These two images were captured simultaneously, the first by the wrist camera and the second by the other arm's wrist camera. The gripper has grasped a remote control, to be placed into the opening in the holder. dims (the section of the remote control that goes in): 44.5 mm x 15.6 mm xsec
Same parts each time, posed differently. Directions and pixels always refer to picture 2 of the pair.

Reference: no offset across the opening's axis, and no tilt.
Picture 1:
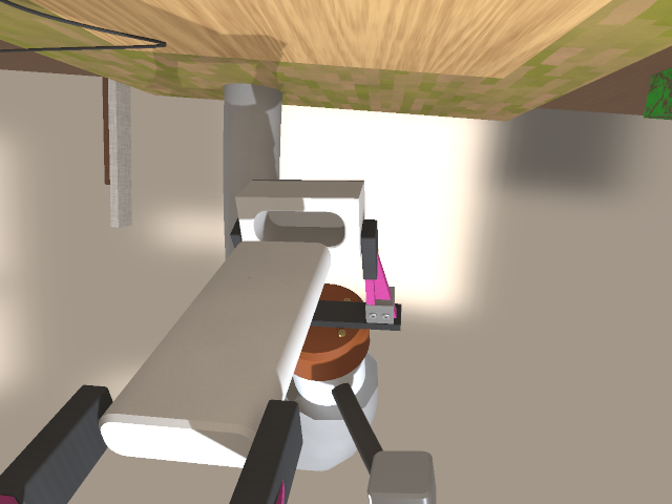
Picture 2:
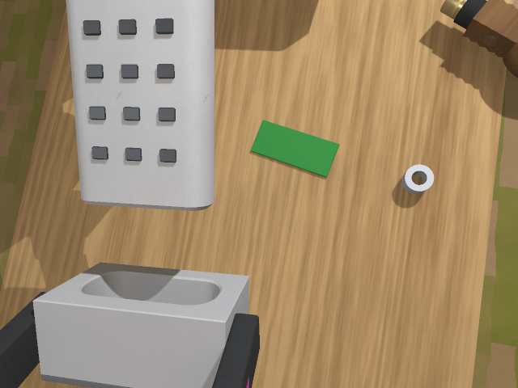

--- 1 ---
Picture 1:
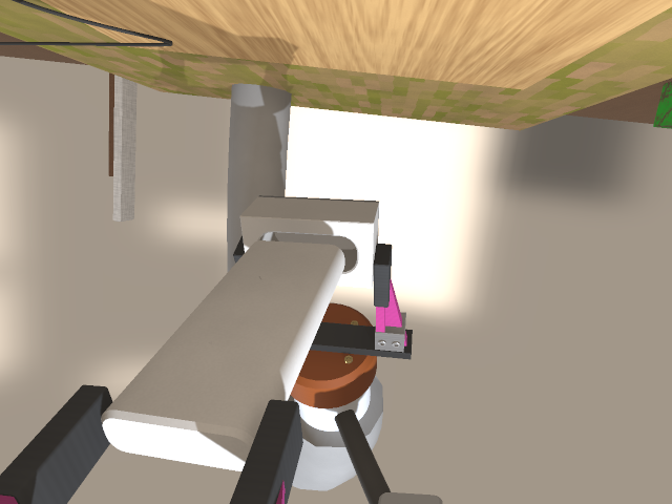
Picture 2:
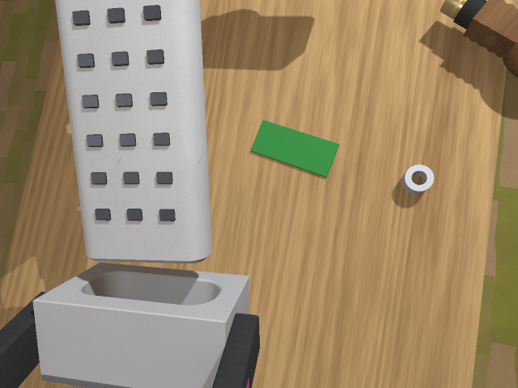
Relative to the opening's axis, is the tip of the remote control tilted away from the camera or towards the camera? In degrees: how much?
1 degree towards
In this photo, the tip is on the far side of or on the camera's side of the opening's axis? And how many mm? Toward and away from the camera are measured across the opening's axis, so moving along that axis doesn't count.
3.7 mm to the far side
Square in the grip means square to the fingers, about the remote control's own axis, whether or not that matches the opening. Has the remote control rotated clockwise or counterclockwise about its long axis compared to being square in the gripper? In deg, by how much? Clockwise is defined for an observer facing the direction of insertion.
0 degrees
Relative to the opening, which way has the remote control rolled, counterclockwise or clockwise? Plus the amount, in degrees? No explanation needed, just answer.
2 degrees counterclockwise
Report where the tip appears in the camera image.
(150, 256)
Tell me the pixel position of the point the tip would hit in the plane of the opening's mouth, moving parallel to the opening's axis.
(151, 282)
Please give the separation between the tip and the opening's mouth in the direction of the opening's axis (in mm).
10.0

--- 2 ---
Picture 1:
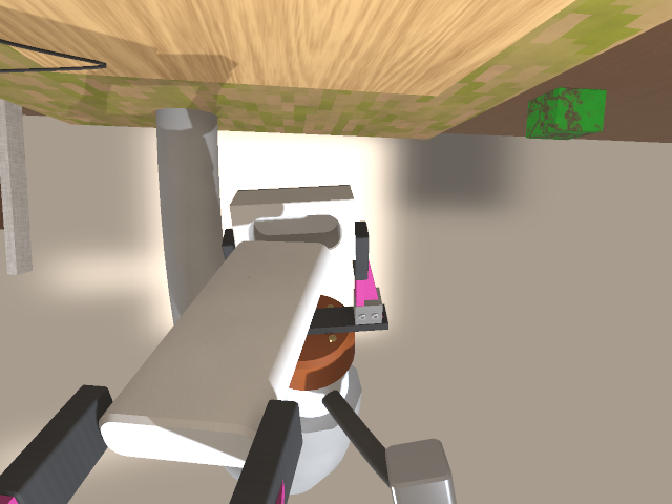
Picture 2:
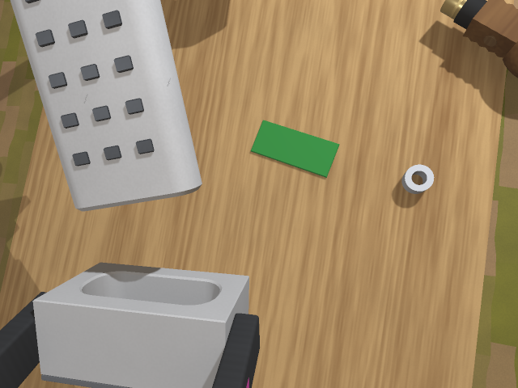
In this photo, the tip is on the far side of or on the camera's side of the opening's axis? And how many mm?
3.3 mm to the far side
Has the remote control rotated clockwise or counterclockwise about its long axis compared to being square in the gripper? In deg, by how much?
0 degrees
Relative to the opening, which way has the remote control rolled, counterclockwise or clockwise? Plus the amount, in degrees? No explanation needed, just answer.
0 degrees
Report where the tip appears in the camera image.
(139, 199)
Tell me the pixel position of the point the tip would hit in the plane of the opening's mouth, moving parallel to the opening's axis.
(143, 283)
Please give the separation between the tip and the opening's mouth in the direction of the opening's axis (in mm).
30.8
